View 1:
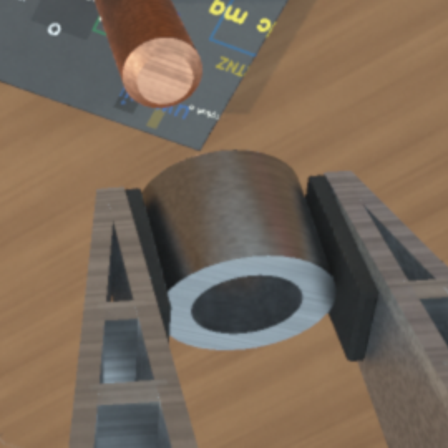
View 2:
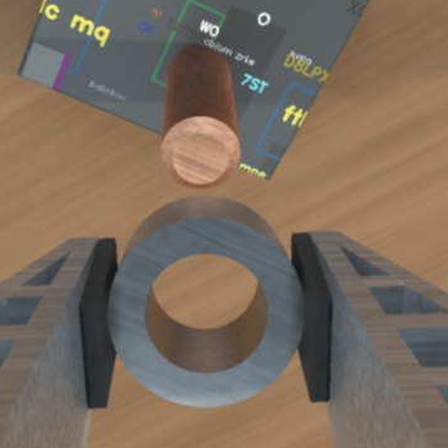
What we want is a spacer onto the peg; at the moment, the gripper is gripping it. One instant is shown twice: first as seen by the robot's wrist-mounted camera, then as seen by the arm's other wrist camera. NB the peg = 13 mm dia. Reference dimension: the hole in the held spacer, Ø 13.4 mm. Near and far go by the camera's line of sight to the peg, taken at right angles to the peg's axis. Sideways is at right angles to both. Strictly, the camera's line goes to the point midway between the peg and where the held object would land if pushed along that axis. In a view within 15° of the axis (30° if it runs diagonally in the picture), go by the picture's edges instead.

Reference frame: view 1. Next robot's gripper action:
Swing the spacer's back end 7° right and 17° to the near side, pivoting on its leading end. Move the spacer 1 mm to the far side. Then slide it straight on.
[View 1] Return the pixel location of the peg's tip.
[165, 79]
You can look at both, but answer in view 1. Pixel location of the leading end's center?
[217, 199]
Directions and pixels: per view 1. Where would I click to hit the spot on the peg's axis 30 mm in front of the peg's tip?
[211, 190]
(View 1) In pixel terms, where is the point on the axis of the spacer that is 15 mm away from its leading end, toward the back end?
[245, 302]
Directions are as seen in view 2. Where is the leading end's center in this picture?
[204, 278]
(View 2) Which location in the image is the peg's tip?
[200, 158]
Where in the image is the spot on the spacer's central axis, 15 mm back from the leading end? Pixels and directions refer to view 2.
[206, 313]
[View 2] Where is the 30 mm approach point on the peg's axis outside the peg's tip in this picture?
[203, 257]
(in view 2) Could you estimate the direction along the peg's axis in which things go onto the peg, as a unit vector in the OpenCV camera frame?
[-0.01, -0.49, 0.87]
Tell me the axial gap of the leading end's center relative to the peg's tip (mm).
33 mm
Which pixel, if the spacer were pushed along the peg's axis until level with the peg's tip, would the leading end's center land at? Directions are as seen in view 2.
[201, 164]
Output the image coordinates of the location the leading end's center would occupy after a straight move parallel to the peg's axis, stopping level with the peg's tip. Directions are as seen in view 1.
[164, 73]
